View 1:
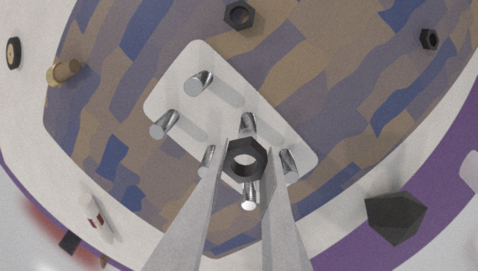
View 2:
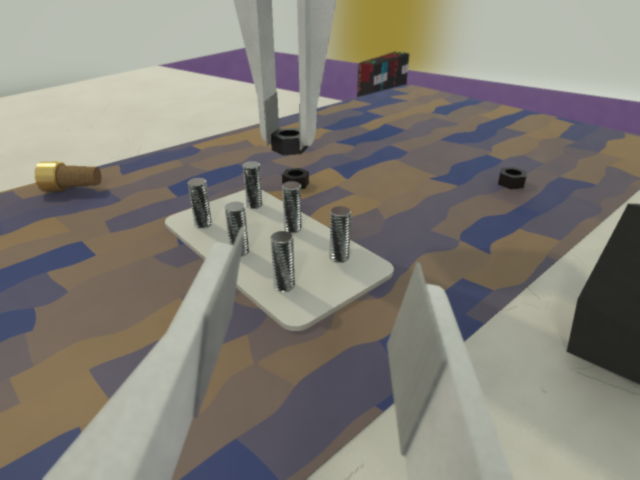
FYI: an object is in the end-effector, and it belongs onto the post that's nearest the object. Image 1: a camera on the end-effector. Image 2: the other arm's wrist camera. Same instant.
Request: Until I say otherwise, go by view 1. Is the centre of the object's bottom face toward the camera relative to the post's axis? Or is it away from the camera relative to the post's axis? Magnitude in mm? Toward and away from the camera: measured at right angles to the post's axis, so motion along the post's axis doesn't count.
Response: 1.8 mm toward
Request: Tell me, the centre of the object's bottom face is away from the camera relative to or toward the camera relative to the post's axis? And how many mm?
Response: 1.8 mm toward
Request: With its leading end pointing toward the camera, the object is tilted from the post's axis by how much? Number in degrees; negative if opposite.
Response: -1
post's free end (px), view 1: (247,137)
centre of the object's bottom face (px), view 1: (245,154)
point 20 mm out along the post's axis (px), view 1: (246,154)
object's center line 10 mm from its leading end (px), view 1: (244,165)
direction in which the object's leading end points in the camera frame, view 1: [0.05, -0.43, 0.90]
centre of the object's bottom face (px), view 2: (289,149)
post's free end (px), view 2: (291,185)
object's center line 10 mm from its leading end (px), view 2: (289,133)
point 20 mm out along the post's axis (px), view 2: (290,155)
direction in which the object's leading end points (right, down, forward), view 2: [0.00, 0.87, 0.50]
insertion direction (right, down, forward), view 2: [0.01, 0.86, 0.51]
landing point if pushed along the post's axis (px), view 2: (291,183)
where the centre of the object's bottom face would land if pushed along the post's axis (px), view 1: (246,134)
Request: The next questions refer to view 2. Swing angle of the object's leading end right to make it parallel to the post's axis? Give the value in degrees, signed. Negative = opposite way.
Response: 0
